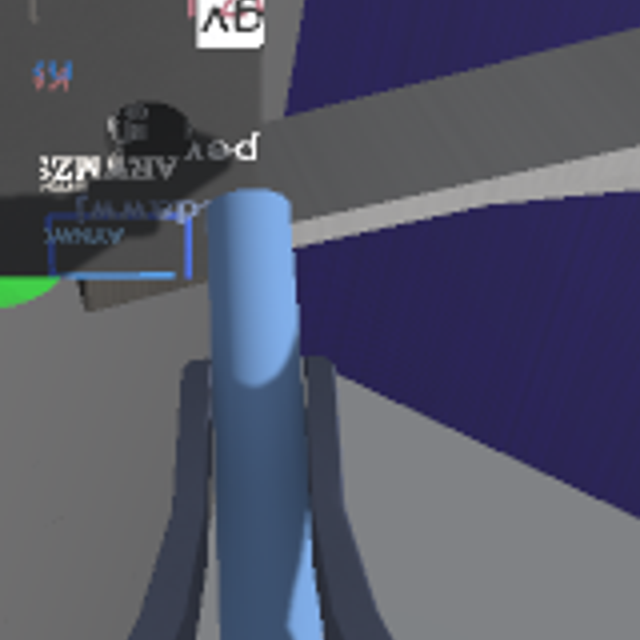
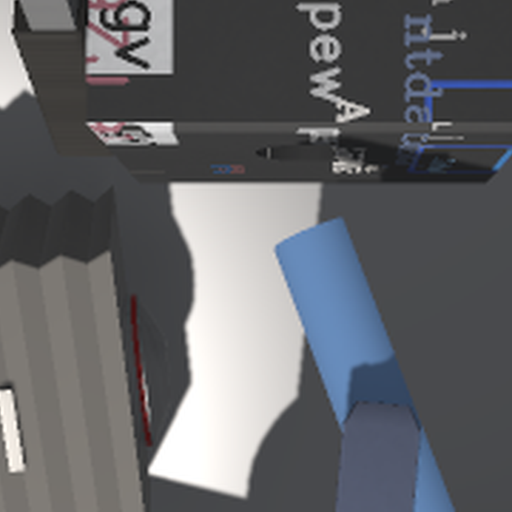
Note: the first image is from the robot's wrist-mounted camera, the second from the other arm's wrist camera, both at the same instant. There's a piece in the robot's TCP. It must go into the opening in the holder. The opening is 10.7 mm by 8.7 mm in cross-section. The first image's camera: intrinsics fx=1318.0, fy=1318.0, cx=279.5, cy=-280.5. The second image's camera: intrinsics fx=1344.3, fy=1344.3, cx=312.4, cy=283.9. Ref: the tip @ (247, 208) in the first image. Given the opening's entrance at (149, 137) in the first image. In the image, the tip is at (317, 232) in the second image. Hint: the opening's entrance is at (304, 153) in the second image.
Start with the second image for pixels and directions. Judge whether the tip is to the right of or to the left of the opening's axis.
Right

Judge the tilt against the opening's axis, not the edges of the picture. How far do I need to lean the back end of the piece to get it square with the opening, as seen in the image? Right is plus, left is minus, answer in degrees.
-20°

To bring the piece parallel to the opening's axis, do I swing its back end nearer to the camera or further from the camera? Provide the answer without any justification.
Further

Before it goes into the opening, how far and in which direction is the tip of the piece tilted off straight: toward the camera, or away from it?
3° away from the camera

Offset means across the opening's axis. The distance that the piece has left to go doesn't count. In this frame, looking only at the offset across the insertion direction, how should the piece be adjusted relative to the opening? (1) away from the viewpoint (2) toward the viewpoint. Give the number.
1

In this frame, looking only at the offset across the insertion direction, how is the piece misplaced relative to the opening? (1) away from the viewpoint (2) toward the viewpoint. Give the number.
2
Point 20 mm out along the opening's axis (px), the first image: (137, 270)
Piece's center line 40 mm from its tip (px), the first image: (270, 633)
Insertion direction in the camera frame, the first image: [-0.03, -0.41, 0.91]
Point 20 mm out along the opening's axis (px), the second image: (304, 337)
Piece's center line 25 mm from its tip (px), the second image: (407, 470)
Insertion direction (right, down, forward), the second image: [0.00, -1.00, 0.07]
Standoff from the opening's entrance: 10 mm
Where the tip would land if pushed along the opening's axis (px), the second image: (317, 133)
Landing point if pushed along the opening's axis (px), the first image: (247, 145)
